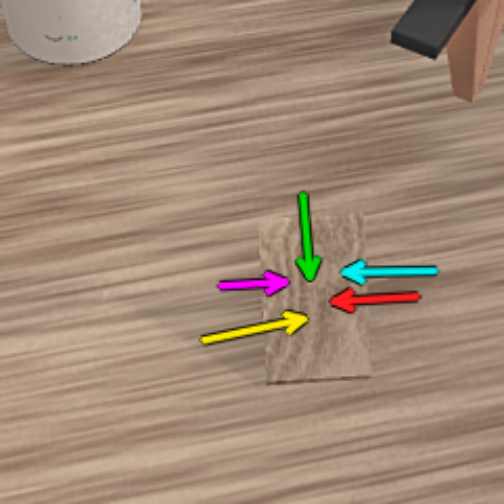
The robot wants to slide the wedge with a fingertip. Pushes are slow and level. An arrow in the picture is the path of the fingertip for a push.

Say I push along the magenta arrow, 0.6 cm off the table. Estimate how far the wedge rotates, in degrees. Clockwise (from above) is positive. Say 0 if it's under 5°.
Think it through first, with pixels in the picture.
The push goes from (221, 285) to (284, 282).
In the picture, it goes mostly right.
The center of mass is at (313, 293). Projected to the push's height, it's at (313, 306).
The push's line passes above the center of mass.
Pushing right, above the center of mass, turns it clockwise.
Answer: 24
